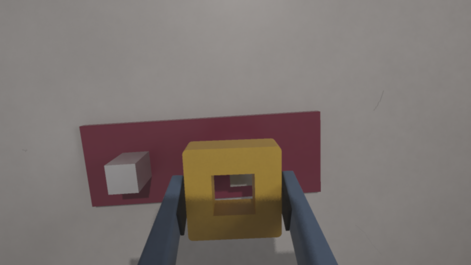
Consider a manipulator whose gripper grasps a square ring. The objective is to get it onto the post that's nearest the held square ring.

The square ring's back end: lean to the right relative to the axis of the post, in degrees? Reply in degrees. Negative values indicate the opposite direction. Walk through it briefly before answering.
Leading end at [233, 181]
10 mm back along its center line: [233, 188]
If it were straight, that would be at [233, 188]
The difference has a component of 0.1 px to the left
At about 2.03 px/mm, that's 0.1 / 2.03 = 0.0 mm
Its back end leans asin(0.0 / 10) = 0° that way
Answer: 0
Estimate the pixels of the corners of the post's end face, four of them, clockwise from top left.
[228, 157], [259, 155], [260, 184], [230, 186]
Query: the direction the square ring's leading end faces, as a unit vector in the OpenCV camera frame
[-0.02, -0.18, 0.98]
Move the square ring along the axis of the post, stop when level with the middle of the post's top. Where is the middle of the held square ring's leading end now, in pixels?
[232, 172]
